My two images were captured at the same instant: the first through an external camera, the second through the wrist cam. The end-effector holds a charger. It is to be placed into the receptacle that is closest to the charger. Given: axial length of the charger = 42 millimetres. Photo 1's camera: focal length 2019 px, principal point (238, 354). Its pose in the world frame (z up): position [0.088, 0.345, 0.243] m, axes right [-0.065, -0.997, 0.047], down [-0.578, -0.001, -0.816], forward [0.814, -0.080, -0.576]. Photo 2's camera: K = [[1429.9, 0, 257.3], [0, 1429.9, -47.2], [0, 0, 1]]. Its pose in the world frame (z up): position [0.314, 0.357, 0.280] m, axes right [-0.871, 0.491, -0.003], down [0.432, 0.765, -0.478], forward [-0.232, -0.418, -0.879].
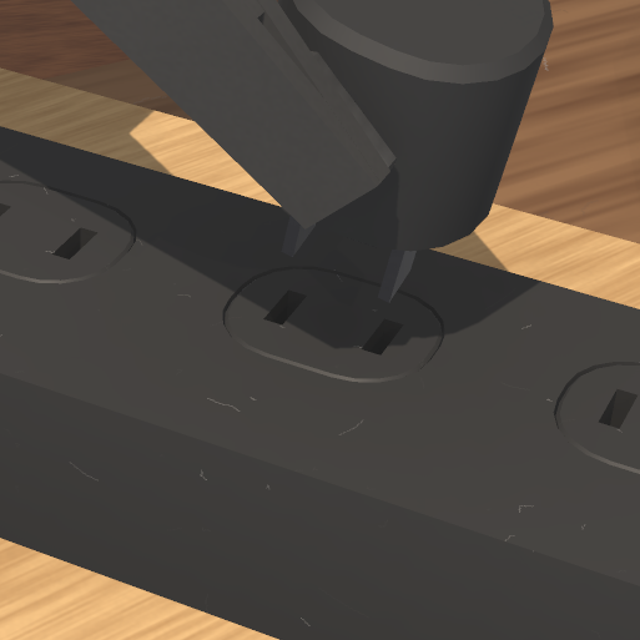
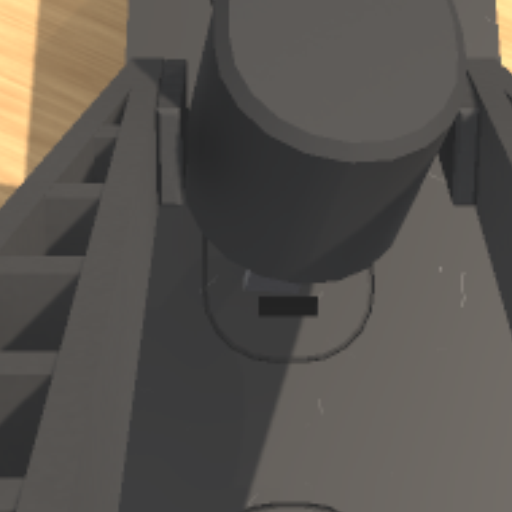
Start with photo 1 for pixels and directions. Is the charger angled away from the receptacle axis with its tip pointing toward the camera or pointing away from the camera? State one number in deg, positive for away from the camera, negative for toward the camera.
+13
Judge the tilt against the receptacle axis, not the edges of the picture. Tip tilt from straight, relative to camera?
13° away from the camera.
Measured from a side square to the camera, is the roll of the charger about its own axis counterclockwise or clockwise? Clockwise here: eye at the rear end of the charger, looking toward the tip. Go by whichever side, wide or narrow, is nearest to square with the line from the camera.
Clockwise
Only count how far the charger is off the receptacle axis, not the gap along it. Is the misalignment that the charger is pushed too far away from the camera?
Yes
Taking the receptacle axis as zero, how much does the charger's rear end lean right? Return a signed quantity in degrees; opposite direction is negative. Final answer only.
+7
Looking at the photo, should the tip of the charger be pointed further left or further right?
It should be pointed further right.
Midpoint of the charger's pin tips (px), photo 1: (345, 263)
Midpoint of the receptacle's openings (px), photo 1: (333, 321)
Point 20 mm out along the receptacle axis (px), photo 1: (346, 177)
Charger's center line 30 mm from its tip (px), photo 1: (398, 72)
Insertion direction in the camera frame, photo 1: [-0.05, 0.82, 0.58]
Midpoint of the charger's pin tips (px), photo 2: (269, 238)
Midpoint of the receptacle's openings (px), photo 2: (287, 255)
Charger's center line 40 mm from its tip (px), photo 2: (339, 40)
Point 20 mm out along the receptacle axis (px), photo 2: (290, 202)
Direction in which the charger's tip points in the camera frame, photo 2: [-0.17, 0.63, 0.76]
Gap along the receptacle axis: 7 mm
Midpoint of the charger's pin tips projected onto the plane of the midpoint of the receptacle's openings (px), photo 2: (268, 255)
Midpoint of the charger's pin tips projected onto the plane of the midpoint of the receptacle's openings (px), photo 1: (340, 312)
